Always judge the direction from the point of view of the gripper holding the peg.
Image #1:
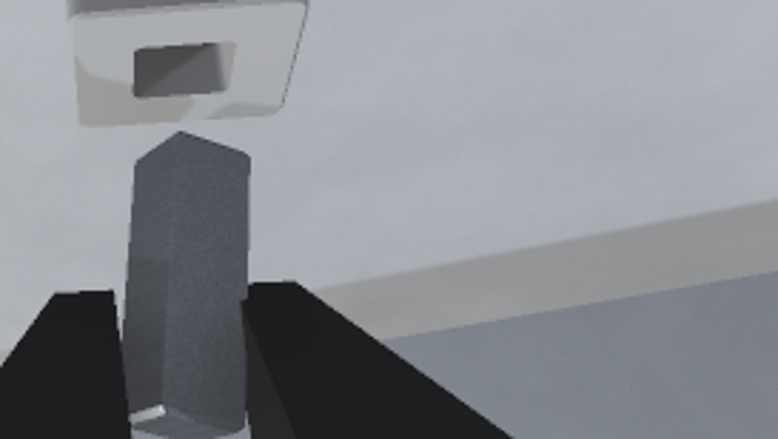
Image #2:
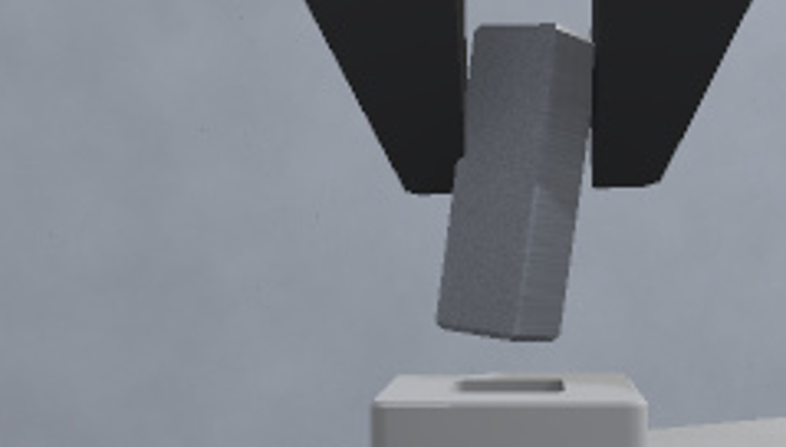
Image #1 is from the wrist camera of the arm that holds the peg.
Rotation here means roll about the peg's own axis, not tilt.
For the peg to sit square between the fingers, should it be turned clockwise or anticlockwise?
Anticlockwise
